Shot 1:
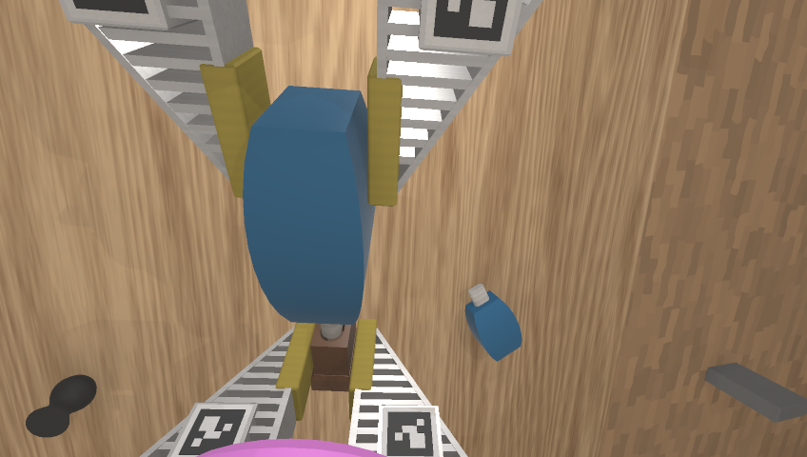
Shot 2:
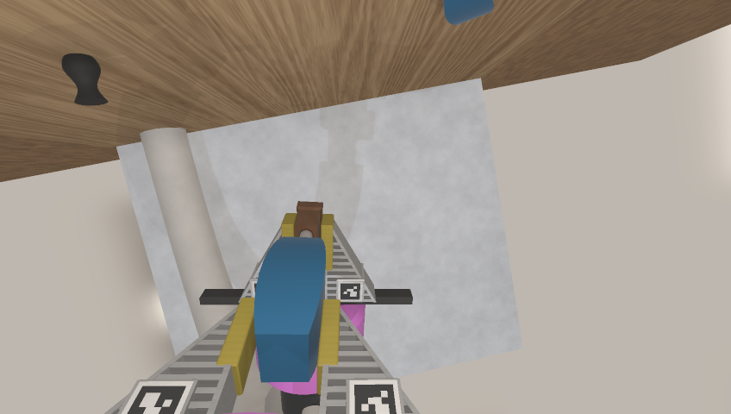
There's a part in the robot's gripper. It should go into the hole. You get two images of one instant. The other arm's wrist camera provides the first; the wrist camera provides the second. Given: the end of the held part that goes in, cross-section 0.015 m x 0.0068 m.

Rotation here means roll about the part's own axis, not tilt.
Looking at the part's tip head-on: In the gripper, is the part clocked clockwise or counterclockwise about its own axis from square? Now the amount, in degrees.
0 degrees
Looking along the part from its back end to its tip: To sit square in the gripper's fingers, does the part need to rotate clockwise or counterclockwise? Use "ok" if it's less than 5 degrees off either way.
ok
